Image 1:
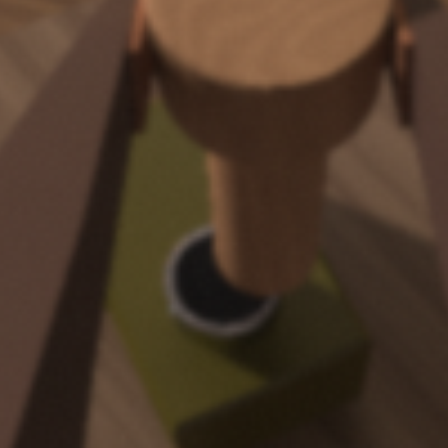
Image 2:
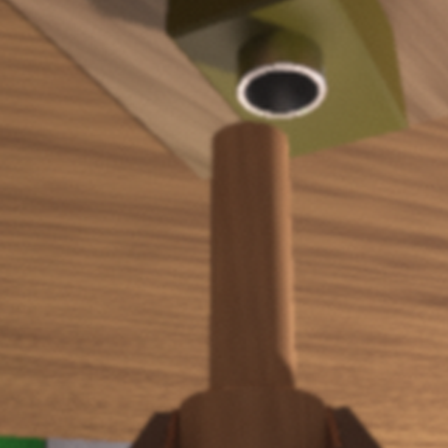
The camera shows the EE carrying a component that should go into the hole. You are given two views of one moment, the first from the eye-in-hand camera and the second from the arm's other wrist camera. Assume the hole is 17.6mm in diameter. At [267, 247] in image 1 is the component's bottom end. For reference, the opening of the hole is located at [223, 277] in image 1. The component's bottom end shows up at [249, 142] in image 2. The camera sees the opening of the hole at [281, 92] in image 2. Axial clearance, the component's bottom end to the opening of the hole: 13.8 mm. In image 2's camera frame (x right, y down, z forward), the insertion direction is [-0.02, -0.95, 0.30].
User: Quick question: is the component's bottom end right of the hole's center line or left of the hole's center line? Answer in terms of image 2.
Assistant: Left
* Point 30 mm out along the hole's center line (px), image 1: [214, 207]
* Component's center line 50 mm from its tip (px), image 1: [269, 100]
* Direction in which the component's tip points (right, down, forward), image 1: [0.02, 0.58, 0.82]
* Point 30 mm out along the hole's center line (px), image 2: [288, 206]
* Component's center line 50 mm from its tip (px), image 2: [251, 361]
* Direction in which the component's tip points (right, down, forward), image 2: [0.00, -0.95, 0.30]
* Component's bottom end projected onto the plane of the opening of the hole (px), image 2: [247, 92]
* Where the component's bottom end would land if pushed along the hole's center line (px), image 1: [268, 277]
